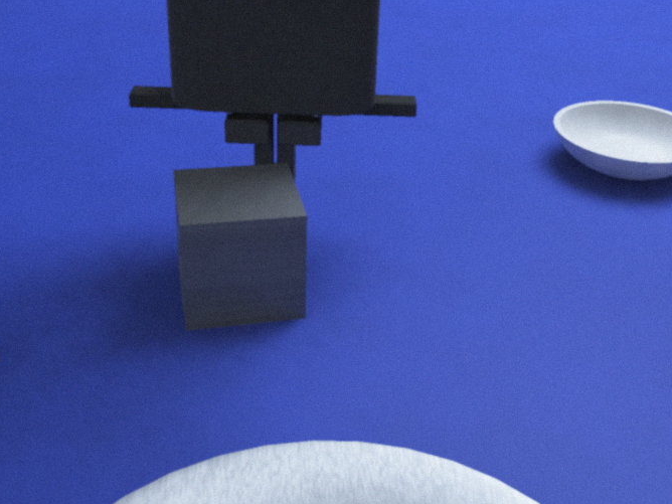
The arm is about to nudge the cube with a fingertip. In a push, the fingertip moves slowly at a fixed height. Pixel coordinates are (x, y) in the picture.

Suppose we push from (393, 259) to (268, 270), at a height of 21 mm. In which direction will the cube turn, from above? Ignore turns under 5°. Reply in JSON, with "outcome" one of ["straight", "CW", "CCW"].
{"outcome": "CW"}
